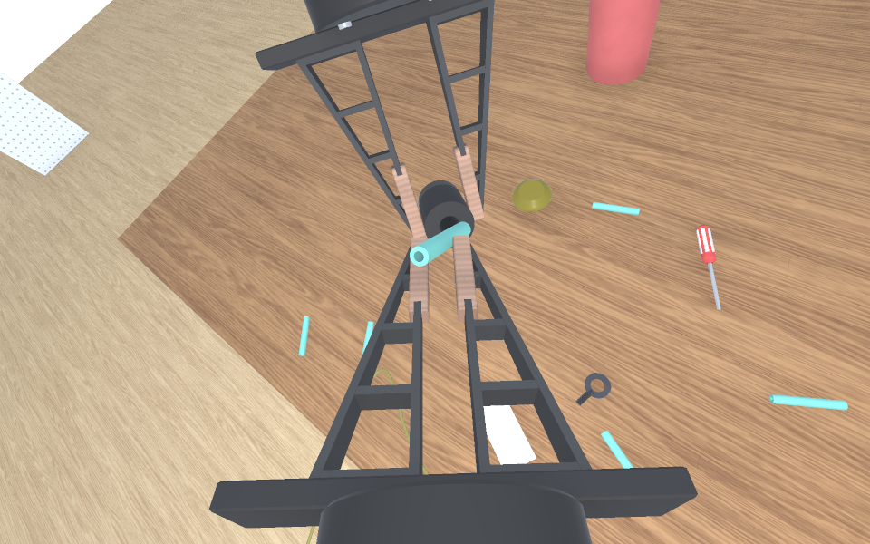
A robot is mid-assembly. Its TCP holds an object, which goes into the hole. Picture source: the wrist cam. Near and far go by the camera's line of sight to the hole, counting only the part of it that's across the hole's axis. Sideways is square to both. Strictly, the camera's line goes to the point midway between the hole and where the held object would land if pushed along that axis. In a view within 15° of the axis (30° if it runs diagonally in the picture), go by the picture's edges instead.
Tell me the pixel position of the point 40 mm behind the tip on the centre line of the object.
[427, 251]
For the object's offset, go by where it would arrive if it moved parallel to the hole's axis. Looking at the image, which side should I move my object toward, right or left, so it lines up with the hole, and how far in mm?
Left, 4.9 mm
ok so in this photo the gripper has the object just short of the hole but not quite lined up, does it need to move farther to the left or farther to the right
farther to the left
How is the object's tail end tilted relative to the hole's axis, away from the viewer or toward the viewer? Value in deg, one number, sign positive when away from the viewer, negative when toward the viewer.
-22
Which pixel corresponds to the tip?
[463, 229]
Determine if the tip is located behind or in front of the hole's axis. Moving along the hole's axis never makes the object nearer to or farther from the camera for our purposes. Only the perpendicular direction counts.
behind
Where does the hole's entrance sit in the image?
[449, 225]
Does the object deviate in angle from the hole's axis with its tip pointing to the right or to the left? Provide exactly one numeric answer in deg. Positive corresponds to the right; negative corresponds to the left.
22
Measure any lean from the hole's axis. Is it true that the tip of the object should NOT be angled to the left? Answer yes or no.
no
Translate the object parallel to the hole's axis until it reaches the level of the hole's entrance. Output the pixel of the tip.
[461, 225]
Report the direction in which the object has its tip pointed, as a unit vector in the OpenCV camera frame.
[0.38, -0.29, 0.88]
